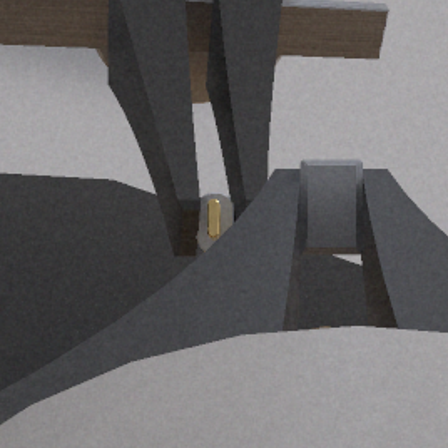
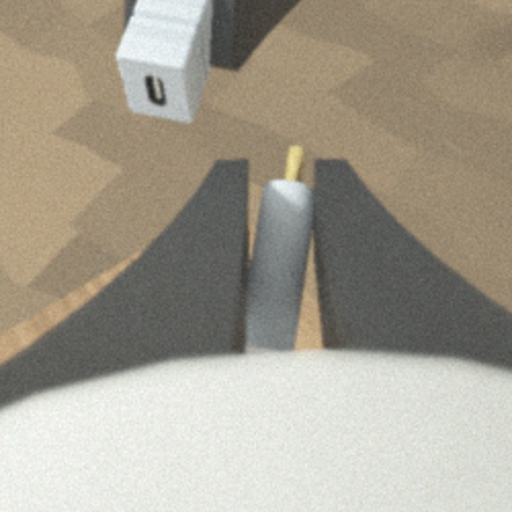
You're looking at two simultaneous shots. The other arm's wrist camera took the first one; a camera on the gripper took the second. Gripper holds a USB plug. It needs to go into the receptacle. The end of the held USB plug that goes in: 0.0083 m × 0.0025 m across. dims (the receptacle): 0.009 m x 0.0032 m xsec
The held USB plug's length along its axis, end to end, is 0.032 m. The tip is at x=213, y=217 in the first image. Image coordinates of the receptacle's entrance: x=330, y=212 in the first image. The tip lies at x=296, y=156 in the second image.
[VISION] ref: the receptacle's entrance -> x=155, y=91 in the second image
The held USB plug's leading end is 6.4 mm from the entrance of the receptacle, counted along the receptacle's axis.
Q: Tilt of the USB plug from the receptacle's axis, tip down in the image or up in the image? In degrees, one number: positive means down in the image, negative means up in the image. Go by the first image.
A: -5

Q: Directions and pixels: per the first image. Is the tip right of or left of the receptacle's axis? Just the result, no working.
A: left

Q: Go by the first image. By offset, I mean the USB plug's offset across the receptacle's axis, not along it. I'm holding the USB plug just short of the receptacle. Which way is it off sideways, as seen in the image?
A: Left.

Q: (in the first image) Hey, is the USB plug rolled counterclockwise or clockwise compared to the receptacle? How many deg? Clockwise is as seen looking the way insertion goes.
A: clockwise, 2°

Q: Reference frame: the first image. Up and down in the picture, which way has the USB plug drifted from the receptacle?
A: Down

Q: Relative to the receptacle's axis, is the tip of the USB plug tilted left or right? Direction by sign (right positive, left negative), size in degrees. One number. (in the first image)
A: 4

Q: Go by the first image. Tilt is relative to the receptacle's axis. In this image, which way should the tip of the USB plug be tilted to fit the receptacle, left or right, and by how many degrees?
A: Left, 4 degrees
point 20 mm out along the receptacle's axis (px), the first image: x=329, y=216
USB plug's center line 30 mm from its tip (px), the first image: x=220, y=233
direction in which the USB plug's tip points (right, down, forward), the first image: [0.07, -0.27, -0.96]
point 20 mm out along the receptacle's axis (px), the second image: x=117, y=198
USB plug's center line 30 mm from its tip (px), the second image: x=266, y=346
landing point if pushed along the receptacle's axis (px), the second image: x=305, y=122
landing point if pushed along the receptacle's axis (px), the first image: x=209, y=216
